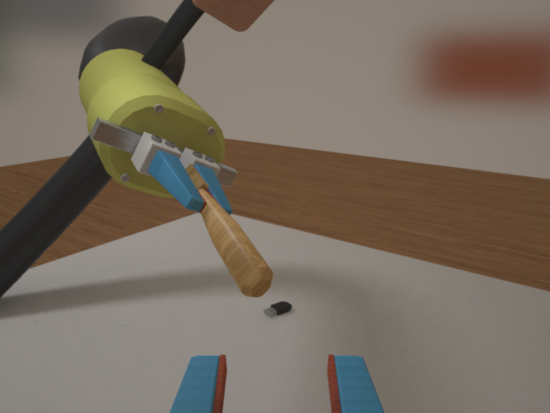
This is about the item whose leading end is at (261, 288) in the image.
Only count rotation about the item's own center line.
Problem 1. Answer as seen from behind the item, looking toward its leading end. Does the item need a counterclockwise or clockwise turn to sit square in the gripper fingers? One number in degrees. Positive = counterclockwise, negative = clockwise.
-17

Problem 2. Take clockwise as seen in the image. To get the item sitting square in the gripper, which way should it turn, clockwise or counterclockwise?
Counterclockwise
